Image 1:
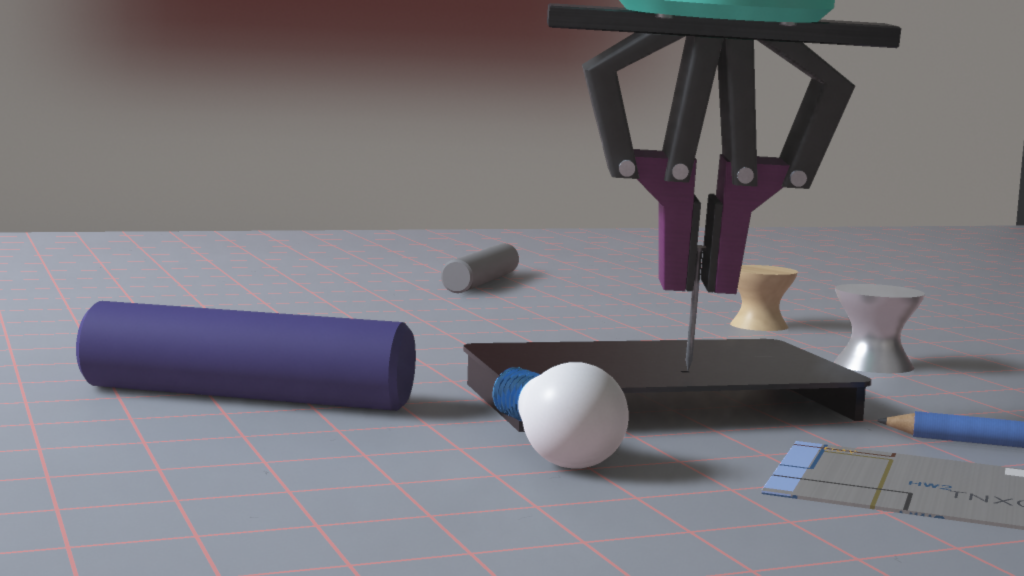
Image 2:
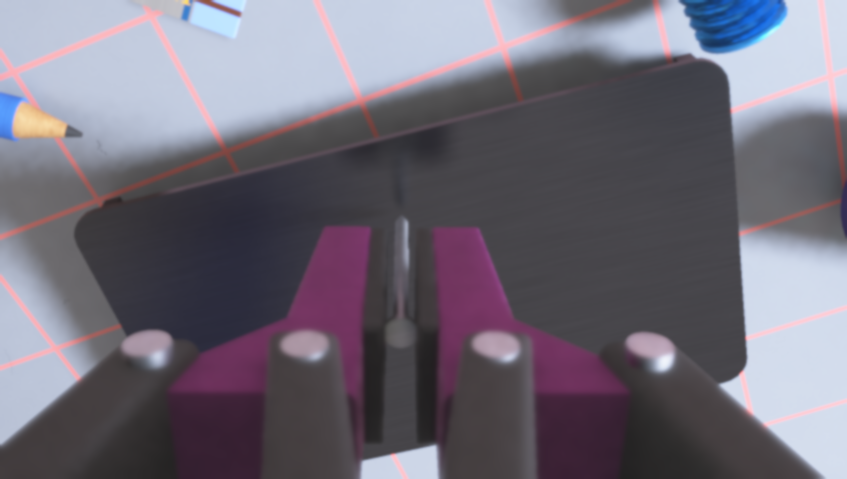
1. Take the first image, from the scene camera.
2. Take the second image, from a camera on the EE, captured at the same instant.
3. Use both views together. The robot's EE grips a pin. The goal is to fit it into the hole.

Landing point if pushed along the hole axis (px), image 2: [401, 211]
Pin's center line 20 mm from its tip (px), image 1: [693, 305]
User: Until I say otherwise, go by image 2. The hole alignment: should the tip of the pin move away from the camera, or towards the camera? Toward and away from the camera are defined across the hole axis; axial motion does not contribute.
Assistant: Away
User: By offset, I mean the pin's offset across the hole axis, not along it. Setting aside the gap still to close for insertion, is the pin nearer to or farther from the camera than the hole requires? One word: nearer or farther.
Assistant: nearer
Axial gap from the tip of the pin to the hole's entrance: 1.7 mm
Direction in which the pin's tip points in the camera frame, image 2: [-0.02, -0.42, 0.91]
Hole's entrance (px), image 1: [685, 371]
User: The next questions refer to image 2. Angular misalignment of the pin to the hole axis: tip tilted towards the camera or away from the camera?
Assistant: Away
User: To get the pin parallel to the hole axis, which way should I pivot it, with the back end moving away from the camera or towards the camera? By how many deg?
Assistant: 5° away
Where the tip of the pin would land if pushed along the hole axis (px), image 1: [687, 375]
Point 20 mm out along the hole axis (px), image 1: [688, 306]
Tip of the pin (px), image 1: [688, 370]
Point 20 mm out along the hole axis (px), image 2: [403, 304]
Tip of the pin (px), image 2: [401, 216]
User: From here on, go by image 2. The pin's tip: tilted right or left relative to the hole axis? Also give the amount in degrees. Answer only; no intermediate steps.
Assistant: 1° right
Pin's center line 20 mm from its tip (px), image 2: [401, 269]
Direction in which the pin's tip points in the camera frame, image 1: [-0.06, 0.97, 0.24]
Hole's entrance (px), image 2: [401, 239]
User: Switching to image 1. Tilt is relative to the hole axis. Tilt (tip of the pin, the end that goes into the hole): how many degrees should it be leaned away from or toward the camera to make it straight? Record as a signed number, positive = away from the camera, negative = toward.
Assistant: -5°
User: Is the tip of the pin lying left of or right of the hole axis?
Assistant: Right
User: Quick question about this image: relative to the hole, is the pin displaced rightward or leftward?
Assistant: It's displaced rightward.
